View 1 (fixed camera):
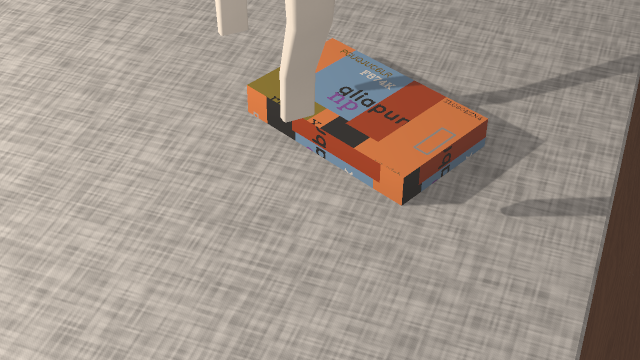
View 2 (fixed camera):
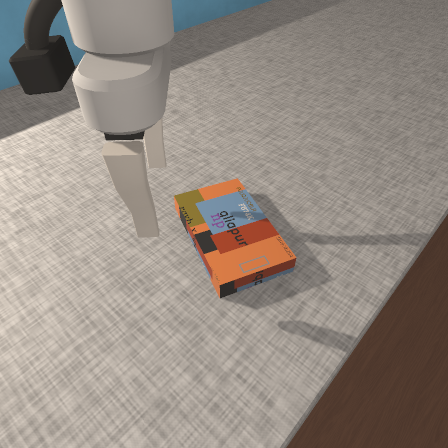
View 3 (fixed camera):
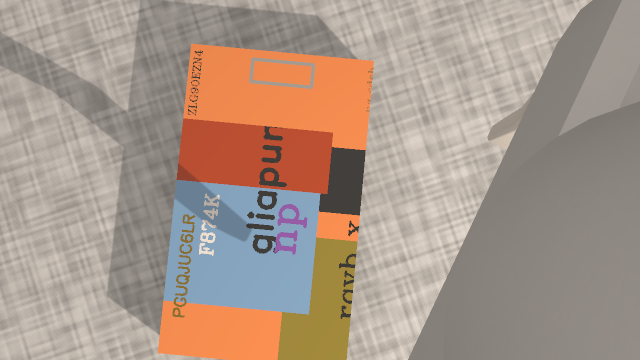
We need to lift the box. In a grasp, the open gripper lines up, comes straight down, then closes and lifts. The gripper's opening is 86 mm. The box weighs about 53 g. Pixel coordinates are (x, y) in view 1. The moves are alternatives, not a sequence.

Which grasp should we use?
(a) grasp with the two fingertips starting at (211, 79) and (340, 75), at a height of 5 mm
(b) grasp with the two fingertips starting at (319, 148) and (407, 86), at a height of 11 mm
(b)
